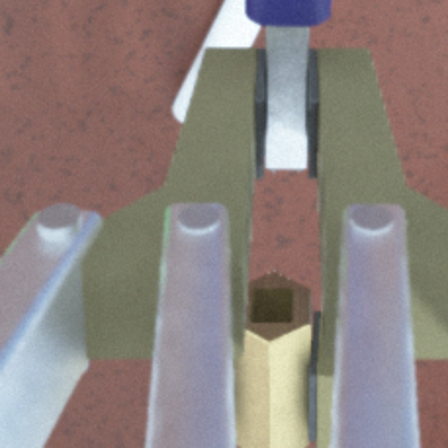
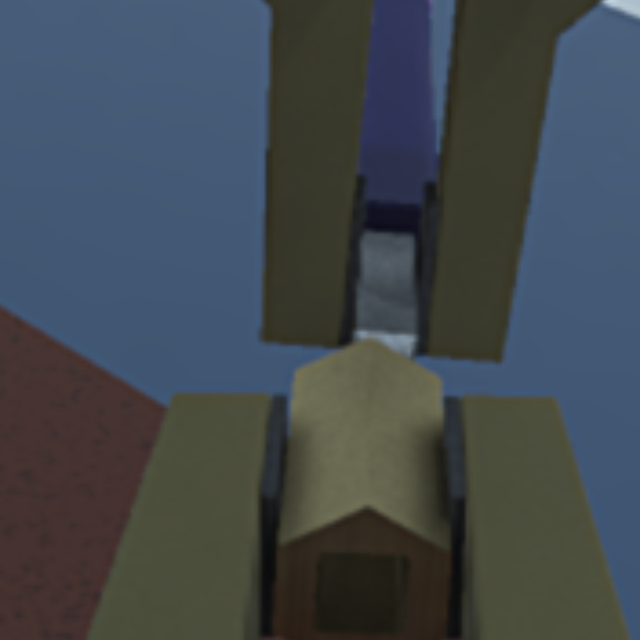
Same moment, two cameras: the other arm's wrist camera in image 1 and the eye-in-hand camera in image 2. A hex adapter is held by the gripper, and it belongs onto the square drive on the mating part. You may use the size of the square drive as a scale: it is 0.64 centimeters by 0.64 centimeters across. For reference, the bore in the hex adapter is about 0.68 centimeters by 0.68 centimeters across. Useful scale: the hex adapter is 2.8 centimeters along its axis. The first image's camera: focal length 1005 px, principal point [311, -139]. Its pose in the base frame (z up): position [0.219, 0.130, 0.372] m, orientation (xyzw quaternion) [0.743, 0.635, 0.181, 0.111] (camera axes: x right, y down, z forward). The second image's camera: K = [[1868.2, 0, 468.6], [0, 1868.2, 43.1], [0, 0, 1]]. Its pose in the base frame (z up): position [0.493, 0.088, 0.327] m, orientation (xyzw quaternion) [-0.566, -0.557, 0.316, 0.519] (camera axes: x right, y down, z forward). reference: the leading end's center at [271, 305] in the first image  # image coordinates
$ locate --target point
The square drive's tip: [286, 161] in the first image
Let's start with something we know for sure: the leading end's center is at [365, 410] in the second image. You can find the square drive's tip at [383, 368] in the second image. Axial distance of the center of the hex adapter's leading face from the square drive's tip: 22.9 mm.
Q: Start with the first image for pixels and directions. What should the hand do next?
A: Move the hex adapter 2.1 mm to the right and 7.3 mm further from the camera. Then push it straight on.
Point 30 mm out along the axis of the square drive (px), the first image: [284, 300]
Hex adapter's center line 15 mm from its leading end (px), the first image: [272, 371]
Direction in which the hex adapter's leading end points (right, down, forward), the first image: [0.01, -0.91, -0.41]
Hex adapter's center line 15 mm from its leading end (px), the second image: [363, 500]
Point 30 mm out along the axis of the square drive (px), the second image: [379, 530]
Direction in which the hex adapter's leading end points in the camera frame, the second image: [-0.04, -0.29, 0.96]
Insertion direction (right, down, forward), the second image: [-0.03, -0.29, 0.96]
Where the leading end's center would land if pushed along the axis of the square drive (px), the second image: [369, 299]
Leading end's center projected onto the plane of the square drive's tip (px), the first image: [272, 195]
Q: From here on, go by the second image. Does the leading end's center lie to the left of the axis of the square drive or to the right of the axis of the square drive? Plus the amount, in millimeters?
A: 1.5 mm left
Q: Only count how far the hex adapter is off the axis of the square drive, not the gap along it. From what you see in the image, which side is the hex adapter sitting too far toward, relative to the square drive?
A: The left
